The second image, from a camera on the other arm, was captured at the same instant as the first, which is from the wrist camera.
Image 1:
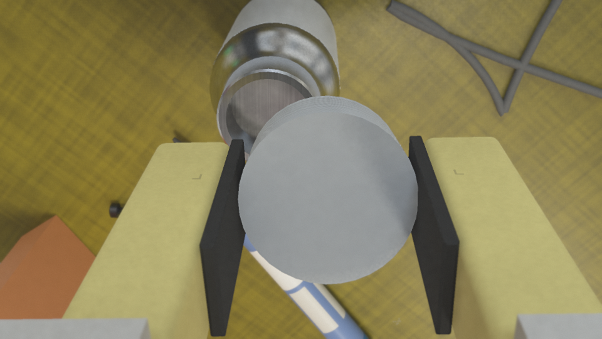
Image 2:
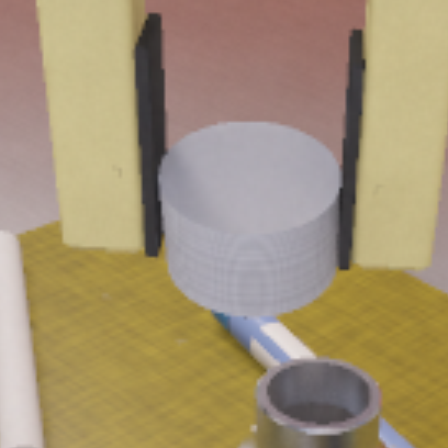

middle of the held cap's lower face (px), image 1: (325, 172)
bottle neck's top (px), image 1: (268, 120)
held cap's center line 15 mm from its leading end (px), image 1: (327, 195)
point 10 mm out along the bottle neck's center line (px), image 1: (265, 137)
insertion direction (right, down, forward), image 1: [0.02, -0.44, 0.90]
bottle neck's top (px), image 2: (319, 392)
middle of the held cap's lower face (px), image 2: (252, 259)
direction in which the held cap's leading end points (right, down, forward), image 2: [-0.07, 0.62, 0.78]
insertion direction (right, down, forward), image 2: [-0.09, 0.76, 0.65]
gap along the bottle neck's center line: 28.2 mm
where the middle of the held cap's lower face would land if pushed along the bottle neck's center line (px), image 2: (251, 389)
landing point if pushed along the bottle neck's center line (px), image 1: (324, 118)
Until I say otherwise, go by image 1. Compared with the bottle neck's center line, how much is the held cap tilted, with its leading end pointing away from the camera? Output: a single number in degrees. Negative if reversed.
11
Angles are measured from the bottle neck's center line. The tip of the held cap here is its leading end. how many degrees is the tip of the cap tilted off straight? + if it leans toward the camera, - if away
-11°
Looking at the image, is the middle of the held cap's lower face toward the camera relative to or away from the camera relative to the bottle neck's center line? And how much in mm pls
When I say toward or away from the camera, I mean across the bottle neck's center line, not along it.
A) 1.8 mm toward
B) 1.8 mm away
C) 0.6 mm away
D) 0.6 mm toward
A
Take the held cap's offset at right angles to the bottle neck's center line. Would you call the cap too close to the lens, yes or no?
Yes
